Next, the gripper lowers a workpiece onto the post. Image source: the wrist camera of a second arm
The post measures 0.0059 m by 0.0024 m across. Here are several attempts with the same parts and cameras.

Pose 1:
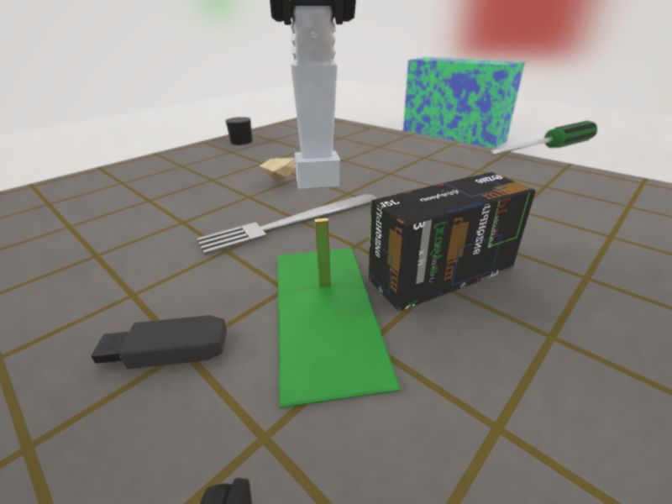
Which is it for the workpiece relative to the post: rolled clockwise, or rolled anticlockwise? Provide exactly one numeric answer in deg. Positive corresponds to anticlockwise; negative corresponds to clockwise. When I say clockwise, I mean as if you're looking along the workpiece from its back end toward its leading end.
0.2

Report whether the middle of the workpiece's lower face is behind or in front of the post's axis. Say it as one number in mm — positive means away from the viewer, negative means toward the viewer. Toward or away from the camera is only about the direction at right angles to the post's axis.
2.6

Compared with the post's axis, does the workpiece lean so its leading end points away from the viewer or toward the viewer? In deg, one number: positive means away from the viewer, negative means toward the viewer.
-1.6
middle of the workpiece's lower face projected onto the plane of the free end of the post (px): [319, 217]

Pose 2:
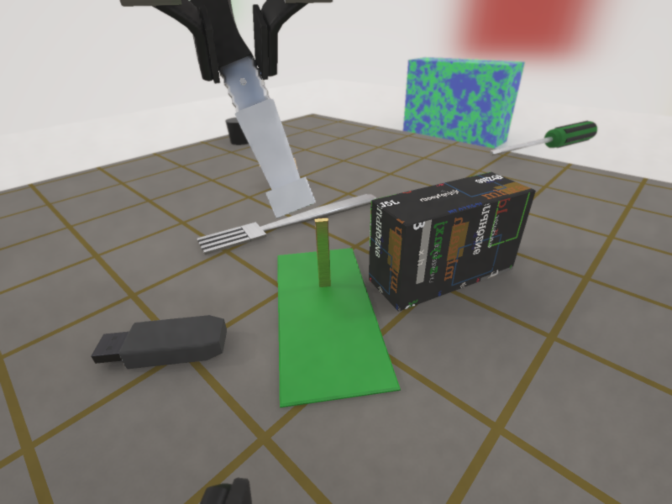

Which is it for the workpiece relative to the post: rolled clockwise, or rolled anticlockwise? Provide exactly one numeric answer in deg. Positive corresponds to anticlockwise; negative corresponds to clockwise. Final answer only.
-0.3

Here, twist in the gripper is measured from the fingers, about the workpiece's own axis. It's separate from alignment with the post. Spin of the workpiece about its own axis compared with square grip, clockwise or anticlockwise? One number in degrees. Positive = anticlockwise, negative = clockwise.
-15.3

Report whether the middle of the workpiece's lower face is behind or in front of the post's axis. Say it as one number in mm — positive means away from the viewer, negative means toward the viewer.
-3.1

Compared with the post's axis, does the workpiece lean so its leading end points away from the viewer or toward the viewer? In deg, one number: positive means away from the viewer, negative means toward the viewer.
-24.3
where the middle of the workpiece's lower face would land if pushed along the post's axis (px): [298, 224]

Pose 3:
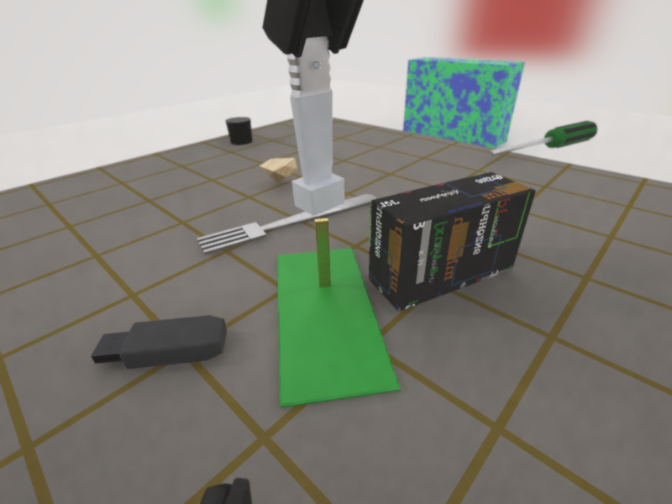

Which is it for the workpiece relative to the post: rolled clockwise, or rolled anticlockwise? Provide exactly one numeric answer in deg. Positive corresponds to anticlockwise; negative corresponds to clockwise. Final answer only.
31.9

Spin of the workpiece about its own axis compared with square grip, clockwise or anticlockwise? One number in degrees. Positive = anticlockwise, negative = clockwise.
-6.0

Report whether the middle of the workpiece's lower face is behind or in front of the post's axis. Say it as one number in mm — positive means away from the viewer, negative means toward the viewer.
-1.2

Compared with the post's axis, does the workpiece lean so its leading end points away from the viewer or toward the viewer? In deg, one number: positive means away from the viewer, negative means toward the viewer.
0.8
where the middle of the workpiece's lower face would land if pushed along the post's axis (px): [320, 221]
